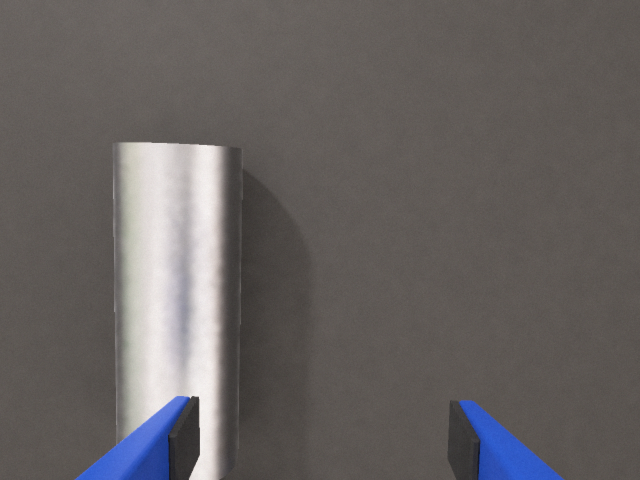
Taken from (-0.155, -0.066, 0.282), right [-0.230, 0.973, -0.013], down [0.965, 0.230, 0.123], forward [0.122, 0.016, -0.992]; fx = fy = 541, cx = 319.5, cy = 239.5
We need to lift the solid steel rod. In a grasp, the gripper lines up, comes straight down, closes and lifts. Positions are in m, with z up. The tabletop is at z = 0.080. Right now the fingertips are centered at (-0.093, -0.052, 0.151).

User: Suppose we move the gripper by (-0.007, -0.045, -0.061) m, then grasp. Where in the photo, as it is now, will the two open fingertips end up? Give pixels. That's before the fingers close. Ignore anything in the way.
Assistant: (123, 302) and (296, 305)

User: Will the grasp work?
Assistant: Yes

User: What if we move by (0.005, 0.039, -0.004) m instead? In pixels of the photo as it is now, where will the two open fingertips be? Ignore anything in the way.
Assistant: (342, 467) and (582, 471)

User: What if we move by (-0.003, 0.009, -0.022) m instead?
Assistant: (249, 388) and (463, 391)
